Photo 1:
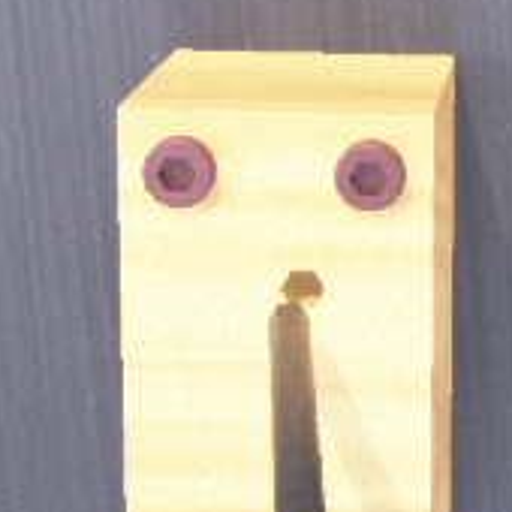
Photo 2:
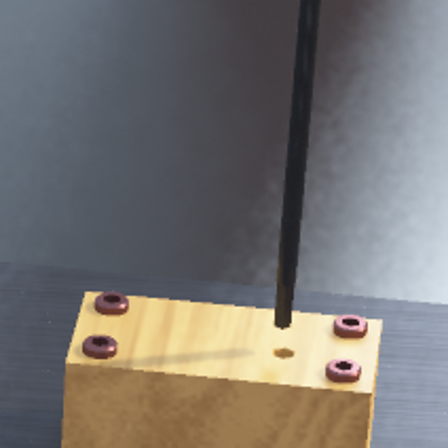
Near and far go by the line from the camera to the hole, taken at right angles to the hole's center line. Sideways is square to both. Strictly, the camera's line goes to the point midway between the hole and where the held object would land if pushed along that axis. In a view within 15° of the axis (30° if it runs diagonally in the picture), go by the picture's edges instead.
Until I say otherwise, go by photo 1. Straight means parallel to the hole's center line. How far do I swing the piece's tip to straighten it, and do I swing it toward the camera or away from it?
4°, toward the camera
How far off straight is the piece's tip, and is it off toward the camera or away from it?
4°, away from the camera
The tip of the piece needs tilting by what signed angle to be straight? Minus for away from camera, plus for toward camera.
+4°
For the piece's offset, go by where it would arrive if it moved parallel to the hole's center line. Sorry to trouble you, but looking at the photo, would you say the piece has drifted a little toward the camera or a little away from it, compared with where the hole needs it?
away
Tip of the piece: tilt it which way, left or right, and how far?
8° to the right
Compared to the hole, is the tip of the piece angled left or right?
Left.
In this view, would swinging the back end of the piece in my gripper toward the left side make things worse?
No
